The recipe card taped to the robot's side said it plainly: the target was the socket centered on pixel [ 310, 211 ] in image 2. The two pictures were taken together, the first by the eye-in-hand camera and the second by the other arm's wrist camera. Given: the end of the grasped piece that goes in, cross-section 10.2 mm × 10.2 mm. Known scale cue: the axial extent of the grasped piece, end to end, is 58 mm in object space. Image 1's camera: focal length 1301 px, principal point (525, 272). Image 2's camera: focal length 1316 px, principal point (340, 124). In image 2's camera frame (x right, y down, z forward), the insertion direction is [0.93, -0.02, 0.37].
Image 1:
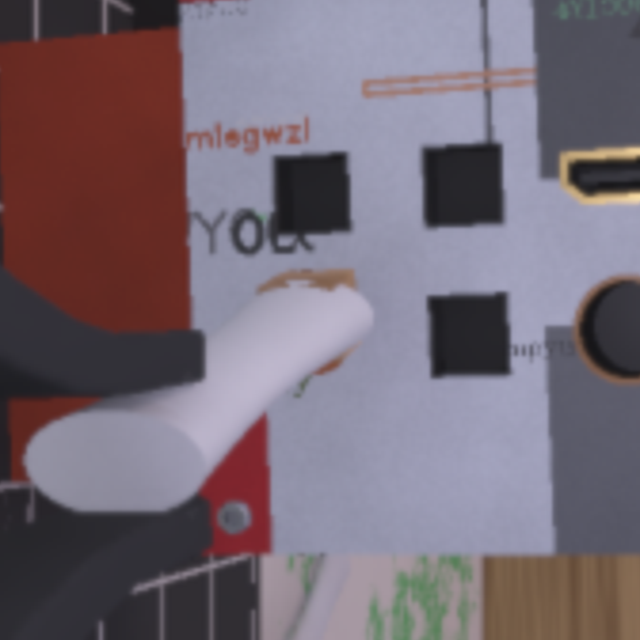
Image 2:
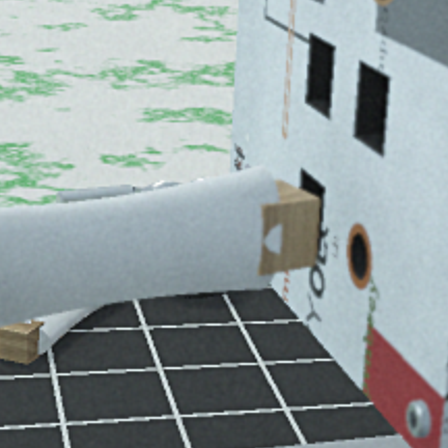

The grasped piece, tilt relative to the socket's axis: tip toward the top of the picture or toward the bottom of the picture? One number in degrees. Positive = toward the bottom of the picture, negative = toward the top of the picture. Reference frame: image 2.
-5

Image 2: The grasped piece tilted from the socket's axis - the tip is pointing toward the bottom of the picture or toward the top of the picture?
up

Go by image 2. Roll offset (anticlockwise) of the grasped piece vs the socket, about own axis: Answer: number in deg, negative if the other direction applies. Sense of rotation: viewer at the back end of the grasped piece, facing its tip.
0

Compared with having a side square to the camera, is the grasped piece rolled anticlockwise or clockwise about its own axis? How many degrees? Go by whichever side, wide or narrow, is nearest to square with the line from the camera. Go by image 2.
22° clockwise

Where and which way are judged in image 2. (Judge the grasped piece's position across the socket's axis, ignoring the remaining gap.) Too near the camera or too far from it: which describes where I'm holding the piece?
Too near the camera.

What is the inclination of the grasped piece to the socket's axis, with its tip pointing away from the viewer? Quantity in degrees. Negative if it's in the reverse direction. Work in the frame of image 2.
13

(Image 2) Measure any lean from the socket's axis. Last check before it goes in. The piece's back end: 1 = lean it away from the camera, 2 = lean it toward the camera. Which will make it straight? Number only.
1
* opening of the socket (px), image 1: (311, 194)
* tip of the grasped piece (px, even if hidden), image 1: (323, 305)
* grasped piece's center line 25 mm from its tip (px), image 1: (251, 360)
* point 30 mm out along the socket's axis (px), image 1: (220, 177)
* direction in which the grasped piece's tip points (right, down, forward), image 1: [0.19, -0.23, 0.95]
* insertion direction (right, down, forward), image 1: [0.20, 0.01, 0.98]
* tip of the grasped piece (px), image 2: (299, 221)
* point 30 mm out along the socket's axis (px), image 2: (122, 220)
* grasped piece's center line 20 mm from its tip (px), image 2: (176, 240)
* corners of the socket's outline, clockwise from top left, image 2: (301, 169), (324, 189), (319, 254), (296, 232)
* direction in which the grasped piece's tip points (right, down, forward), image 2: [0.82, -0.09, 0.57]
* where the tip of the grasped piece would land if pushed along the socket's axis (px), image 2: (348, 219)
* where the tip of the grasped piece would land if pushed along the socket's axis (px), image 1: (342, 304)
